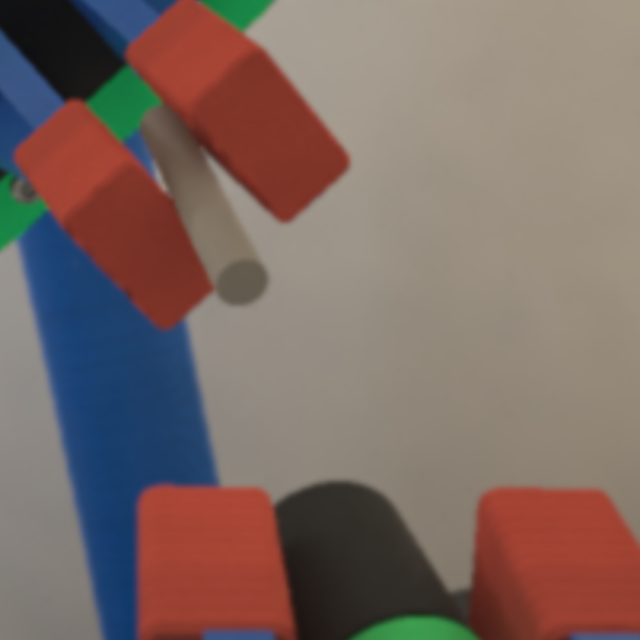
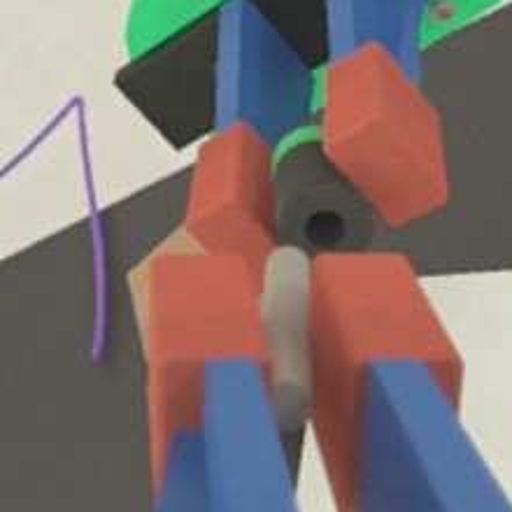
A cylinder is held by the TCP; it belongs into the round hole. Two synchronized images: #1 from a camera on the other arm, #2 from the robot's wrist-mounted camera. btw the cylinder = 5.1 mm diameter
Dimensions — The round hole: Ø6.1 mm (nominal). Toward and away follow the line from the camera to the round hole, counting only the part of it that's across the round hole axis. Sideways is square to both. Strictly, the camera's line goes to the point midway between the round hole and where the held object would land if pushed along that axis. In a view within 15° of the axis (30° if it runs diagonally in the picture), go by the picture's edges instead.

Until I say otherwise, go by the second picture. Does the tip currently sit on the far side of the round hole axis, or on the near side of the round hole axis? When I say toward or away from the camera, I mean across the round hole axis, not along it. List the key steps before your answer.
The second picture: tip at (288, 266), round hole at (325, 229)
The first picture: tip at (242, 283), round hole at (323, 549)
Let g be the gap along the axis, d the offset away from the second picture's camera, and s the offset to the right in the second picture
s ≈ -5.4 mm
In the second picture it looks 3.7 mm out along the axis: 0.45 g + 0.89 d + 0.03 s = 3.7
In the first picture it looks 25.1 mm out along the axis: 0.63 g - 0.78 d - 0.03 s = 25.1
Solving: g = 27.6 mm, d = -9.6 mm
So: Near side

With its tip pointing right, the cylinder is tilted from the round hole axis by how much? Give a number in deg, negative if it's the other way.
+3

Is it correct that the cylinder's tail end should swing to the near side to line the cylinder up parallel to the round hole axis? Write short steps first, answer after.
If it were straight, the cylinder would be seen about 28° from end-on
It's seen about 22° from end-on
Its tail end leans 28 - 22 = 6° to the near side, so its tip points to the far side
So: No
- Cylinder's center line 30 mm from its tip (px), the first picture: (170, 141)
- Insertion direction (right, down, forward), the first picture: [0.18, 0.43, -0.88]
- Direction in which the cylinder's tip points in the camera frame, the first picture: [0.19, 0.53, -0.83]
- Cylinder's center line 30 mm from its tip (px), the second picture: (285, 386)
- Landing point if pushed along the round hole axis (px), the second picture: (278, 173)
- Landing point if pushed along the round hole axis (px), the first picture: (333, 432)

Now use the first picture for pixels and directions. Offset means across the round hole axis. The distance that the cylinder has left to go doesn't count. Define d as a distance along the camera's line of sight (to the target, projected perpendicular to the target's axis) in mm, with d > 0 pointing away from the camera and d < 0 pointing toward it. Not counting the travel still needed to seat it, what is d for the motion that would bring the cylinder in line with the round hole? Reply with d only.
9.6

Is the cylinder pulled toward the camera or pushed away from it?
pulled
